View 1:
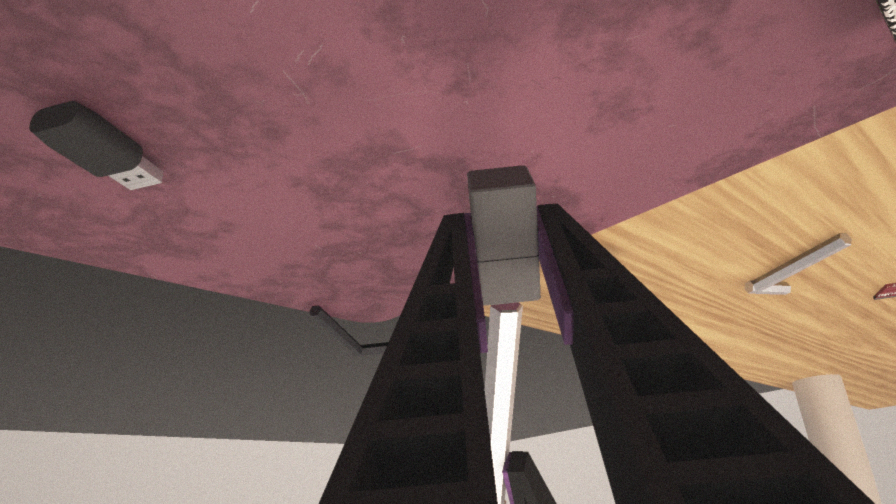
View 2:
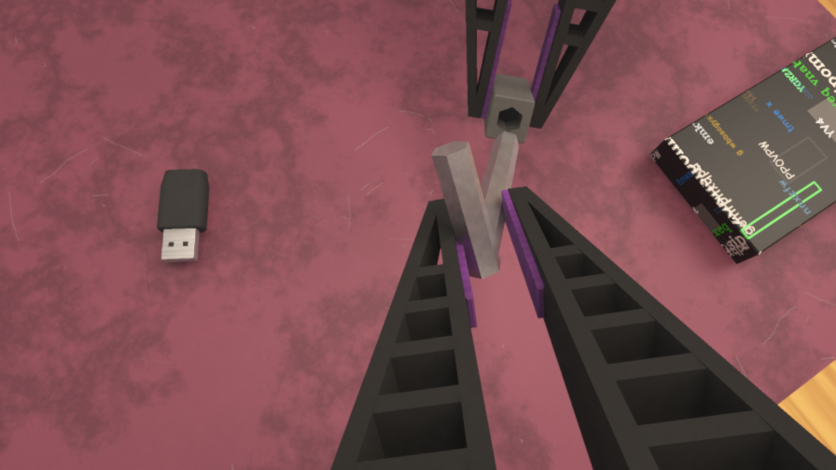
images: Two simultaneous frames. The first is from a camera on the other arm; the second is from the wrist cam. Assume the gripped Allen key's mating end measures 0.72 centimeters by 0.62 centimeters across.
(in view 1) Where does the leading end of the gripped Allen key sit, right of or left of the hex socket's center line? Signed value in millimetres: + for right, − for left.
0
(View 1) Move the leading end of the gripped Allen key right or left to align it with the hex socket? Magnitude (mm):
0 mm
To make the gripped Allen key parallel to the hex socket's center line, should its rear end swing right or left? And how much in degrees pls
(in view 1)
right, 8 degrees
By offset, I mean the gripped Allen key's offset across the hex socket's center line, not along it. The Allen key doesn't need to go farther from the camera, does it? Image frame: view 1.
No, it doesn't.
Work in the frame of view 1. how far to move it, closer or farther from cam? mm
closer, 5 mm
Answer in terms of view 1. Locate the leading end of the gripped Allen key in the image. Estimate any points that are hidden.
(506, 303)
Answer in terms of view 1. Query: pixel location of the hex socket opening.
(507, 288)
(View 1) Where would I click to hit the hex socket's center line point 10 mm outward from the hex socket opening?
(510, 330)
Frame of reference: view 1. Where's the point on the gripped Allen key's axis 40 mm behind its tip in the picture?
(495, 447)
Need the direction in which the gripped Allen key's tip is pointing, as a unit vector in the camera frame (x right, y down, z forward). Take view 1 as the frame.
[0.03, -0.91, -0.41]
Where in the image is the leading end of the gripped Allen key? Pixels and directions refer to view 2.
(506, 142)
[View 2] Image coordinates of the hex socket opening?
(509, 119)
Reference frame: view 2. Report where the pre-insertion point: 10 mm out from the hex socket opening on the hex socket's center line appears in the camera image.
(511, 132)
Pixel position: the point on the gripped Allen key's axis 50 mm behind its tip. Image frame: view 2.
(486, 224)
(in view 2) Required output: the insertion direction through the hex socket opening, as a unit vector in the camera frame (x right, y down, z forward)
[0.09, -0.51, 0.86]
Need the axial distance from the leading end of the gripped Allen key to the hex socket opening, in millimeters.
6 mm
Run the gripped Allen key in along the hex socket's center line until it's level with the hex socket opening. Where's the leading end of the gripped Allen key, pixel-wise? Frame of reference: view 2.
(505, 134)
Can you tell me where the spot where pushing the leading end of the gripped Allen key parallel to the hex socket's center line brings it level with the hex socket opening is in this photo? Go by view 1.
(504, 278)
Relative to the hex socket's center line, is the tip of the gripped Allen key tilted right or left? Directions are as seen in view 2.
right
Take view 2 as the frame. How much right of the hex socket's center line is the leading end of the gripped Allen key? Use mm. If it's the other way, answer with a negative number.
-2
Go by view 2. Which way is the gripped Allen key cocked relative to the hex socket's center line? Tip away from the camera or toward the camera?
away
